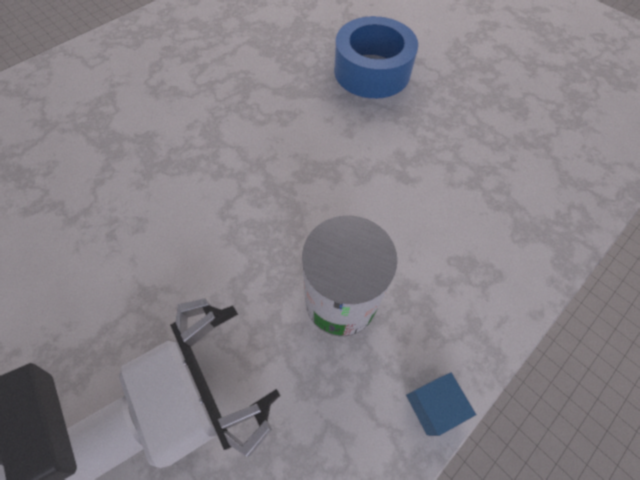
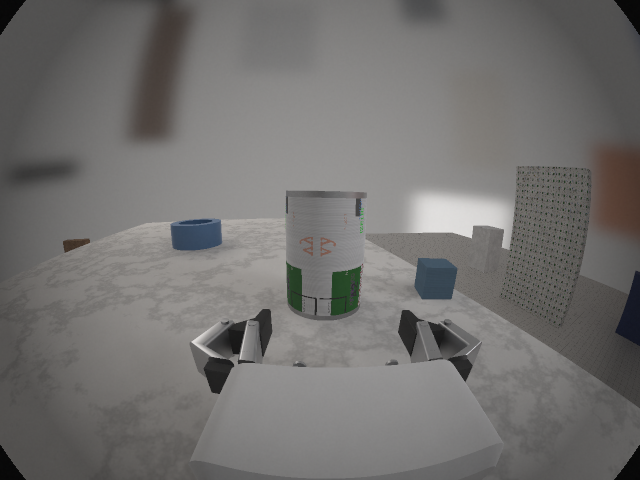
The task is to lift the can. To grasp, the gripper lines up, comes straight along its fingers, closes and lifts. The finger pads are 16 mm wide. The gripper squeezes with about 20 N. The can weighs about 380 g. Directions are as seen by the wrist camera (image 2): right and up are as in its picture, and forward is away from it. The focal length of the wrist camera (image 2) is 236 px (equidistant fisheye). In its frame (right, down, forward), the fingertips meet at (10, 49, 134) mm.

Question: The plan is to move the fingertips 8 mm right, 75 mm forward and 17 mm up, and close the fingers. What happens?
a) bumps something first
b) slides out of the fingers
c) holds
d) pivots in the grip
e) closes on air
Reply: a

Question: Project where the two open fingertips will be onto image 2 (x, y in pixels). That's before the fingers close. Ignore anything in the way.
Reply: (296, 274) and (382, 275)

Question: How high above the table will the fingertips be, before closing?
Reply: 36 mm
